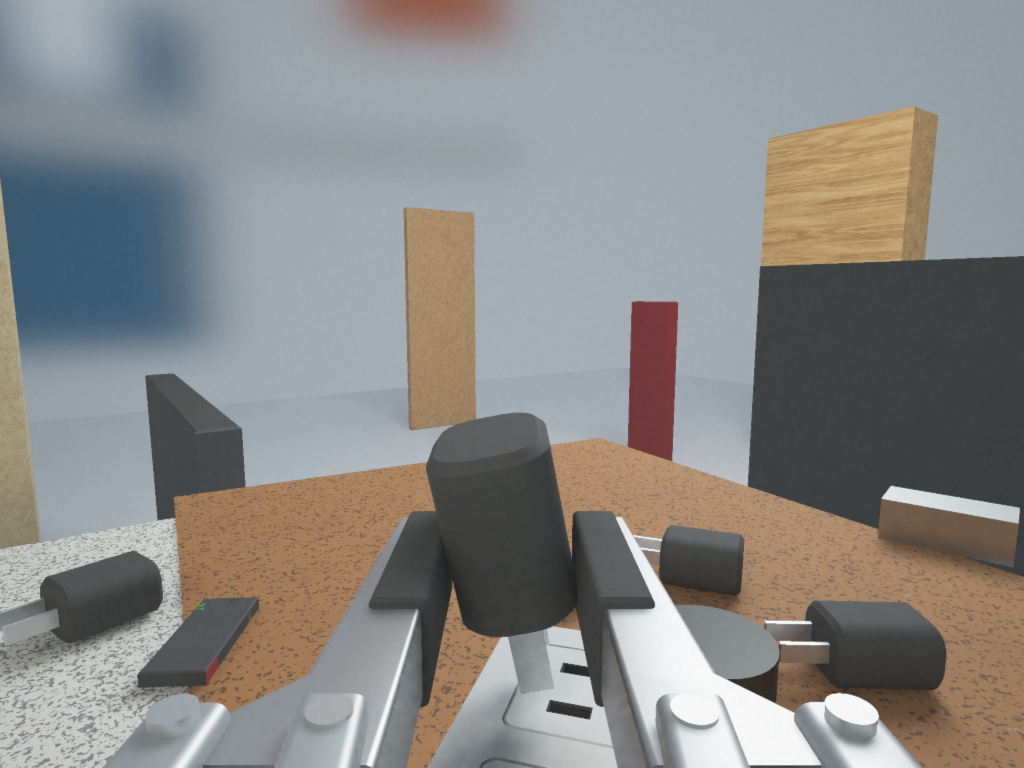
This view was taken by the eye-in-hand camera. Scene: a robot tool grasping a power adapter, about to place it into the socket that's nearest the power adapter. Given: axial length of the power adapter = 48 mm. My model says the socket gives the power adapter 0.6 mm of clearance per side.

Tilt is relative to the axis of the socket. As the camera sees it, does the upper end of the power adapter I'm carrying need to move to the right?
Yes
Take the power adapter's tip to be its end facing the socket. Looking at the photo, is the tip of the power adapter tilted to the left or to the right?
To the right.
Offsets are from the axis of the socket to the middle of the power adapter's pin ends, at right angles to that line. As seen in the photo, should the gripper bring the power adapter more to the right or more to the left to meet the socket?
It should bring it more to the right.
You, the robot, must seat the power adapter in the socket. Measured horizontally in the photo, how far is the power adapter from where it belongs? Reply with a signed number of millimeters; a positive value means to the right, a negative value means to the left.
-7.7 mm
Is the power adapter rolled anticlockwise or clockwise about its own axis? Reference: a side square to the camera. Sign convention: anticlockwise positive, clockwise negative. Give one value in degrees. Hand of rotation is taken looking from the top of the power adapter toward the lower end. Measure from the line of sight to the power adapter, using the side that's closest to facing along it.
-5
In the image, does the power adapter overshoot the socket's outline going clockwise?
No.
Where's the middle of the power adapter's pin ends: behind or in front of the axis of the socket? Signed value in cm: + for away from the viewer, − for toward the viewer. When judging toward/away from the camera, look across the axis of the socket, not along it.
-0.15
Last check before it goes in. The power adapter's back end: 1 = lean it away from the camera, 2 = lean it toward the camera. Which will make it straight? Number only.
1
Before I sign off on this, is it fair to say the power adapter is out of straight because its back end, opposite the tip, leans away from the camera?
No
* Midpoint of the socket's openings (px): (575,689)
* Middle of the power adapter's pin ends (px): (536,667)
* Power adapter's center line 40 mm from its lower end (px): (495,476)
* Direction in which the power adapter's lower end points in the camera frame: [0.19, 0.96, 0.22]
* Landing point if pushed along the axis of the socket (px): (536,691)
